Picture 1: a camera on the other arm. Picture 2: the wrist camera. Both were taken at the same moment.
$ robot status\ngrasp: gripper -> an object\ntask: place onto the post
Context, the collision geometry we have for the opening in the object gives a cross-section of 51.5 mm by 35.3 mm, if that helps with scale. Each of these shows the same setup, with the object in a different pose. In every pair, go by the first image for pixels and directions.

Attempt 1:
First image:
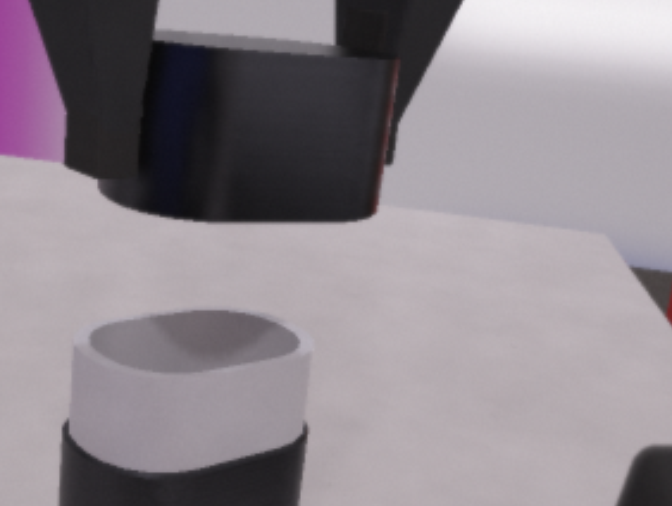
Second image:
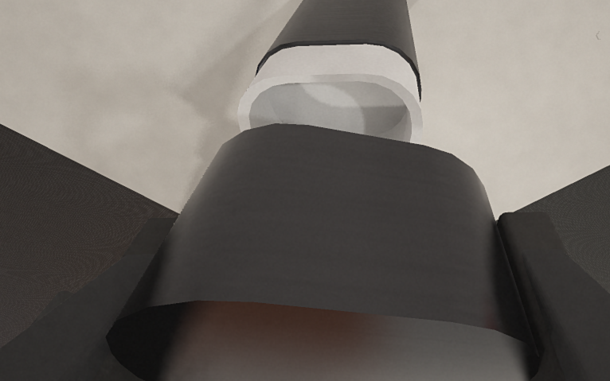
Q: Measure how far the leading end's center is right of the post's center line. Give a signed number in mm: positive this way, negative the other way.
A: +5.7

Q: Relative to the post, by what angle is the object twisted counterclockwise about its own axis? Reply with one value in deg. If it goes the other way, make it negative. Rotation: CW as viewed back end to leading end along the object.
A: -14

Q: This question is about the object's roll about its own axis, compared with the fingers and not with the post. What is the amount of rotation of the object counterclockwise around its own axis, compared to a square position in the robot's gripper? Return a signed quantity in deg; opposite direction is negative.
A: -14

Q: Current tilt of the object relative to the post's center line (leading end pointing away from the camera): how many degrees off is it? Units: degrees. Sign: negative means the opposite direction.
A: 0

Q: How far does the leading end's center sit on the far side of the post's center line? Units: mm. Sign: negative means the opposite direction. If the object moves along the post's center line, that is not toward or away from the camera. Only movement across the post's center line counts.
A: +5.0

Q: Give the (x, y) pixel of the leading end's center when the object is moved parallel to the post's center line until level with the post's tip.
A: (225, 333)

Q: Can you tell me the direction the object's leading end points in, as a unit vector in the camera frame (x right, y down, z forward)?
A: [-0.10, 0.96, 0.28]

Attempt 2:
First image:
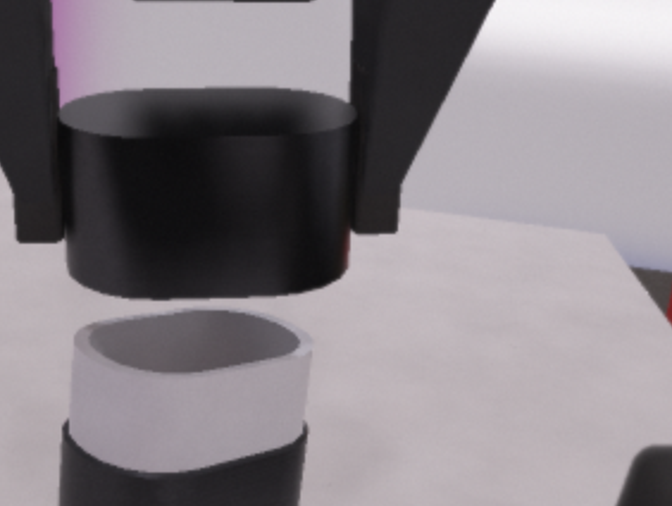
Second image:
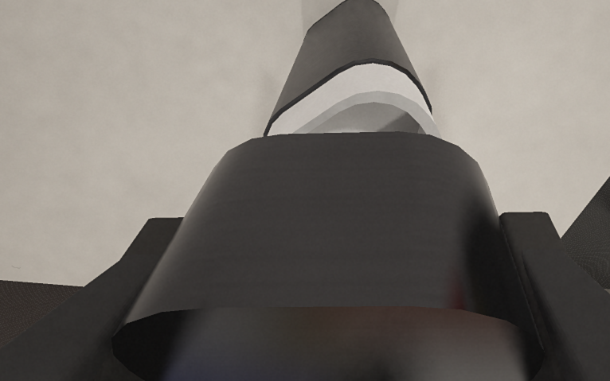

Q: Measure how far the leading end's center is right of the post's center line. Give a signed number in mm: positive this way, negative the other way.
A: +0.7

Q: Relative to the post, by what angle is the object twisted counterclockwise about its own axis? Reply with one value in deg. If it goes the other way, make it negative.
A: -32

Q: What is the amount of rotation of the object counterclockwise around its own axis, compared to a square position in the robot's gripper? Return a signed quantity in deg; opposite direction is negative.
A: 0

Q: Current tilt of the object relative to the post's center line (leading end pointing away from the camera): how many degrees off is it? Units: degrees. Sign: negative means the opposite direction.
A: +7

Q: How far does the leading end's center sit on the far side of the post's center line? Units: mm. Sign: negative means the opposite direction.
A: +2.8

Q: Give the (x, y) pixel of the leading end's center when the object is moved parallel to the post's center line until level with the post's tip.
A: (200, 334)

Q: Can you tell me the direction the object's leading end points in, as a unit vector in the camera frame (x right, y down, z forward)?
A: [0.00, 0.92, 0.38]

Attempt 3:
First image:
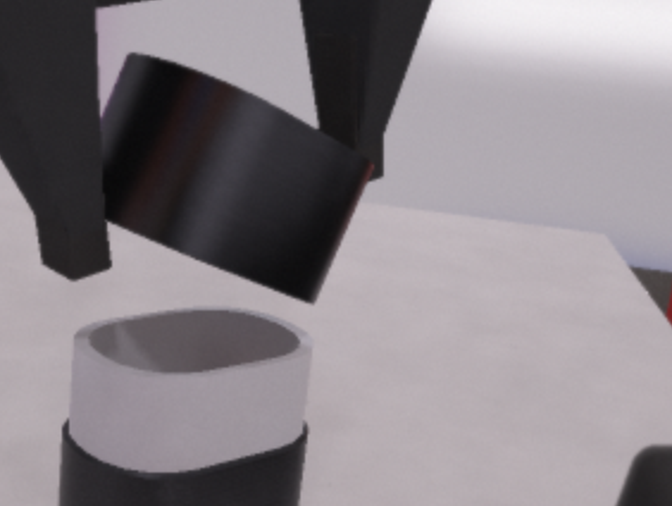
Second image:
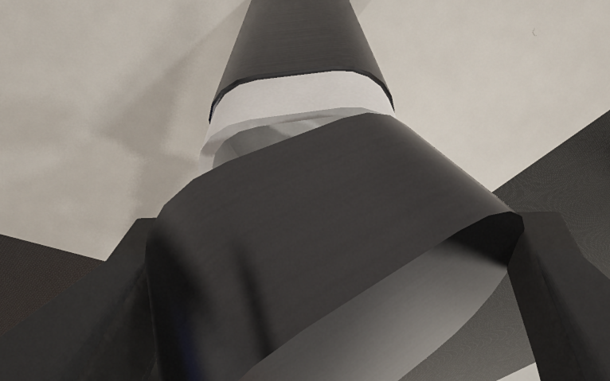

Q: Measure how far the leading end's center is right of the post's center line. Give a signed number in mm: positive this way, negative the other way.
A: -2.1

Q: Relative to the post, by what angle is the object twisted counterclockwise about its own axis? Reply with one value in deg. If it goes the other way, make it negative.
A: 0

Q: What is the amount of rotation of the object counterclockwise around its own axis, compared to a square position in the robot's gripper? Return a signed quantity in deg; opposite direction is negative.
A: 0

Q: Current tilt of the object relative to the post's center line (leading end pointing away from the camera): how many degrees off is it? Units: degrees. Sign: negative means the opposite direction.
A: -13

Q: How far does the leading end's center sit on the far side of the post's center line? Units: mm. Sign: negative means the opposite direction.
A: +2.4

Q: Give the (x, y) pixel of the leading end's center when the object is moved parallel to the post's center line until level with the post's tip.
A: (186, 333)

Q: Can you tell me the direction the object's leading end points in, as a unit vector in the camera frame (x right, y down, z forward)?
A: [-0.39, 0.92, 0.04]

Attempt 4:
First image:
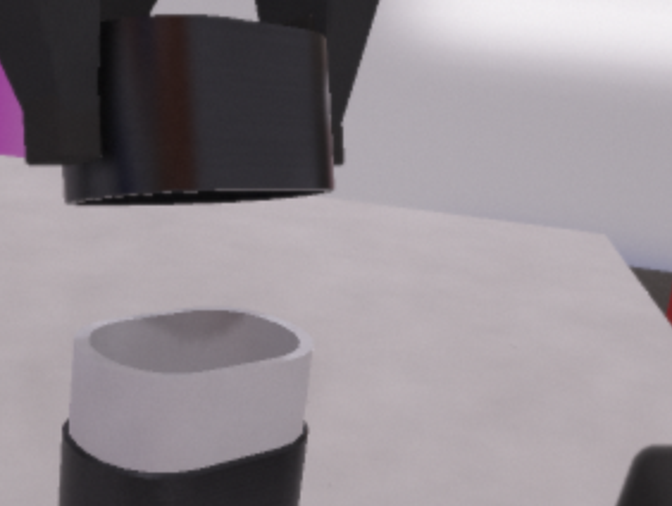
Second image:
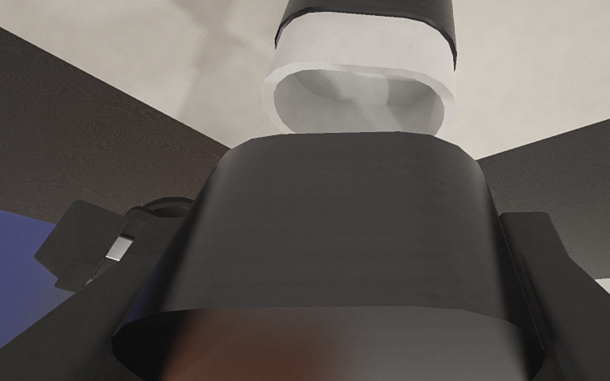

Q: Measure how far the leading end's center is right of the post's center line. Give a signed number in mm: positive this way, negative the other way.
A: -1.2

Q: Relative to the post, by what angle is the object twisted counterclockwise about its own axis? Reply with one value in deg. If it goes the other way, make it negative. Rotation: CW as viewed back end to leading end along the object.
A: +5

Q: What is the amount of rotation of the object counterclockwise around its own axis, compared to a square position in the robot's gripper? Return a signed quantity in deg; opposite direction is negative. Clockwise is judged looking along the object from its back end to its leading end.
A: 0

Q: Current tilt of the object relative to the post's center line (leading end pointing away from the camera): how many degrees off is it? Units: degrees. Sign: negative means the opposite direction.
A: -15

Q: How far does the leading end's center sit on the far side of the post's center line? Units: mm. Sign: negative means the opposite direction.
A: +3.2

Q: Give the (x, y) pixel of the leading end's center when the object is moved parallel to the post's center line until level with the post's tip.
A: (191, 332)

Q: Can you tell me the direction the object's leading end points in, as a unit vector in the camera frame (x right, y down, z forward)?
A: [0.06, 1.00, 0.02]
